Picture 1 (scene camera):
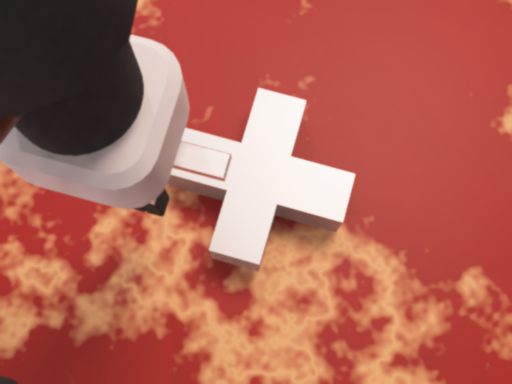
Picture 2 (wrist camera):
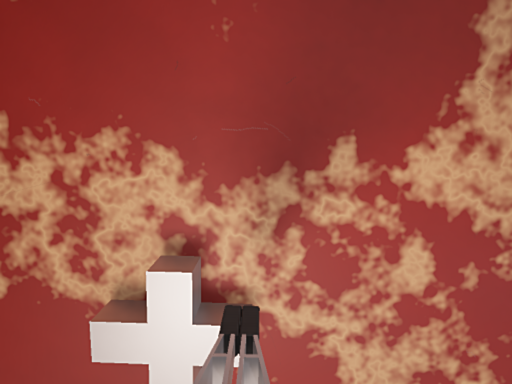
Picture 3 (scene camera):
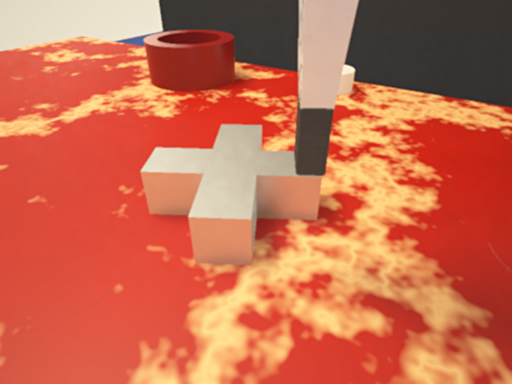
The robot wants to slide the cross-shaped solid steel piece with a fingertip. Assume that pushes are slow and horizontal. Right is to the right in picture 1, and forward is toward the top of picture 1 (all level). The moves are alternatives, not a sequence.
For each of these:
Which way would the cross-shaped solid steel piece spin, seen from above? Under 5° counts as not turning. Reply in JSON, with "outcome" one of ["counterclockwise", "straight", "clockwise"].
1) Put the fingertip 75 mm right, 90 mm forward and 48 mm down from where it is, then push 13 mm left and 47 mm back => {"outcome": "straight"}
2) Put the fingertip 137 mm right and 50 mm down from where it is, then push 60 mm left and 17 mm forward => {"outcome": "straight"}
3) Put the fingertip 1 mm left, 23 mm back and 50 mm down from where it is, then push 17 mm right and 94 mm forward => {"outcome": "clockwise"}
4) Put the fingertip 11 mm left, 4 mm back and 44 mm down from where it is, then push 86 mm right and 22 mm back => {"outcome": "counterclockwise"}
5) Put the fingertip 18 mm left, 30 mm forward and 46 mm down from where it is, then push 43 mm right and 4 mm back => {"outcome": "straight"}
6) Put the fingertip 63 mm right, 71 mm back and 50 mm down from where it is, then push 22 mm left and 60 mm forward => {"outcome": "clockwise"}
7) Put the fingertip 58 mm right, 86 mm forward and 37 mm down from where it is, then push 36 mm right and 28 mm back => {"outcome": "clockwise"}
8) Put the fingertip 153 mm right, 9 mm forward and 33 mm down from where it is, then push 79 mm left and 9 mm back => {"outcome": "clockwise"}
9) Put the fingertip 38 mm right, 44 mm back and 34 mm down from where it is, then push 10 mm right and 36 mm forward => {"outcome": "straight"}
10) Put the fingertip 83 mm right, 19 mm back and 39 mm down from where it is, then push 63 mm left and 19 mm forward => {"outcome": "clockwise"}
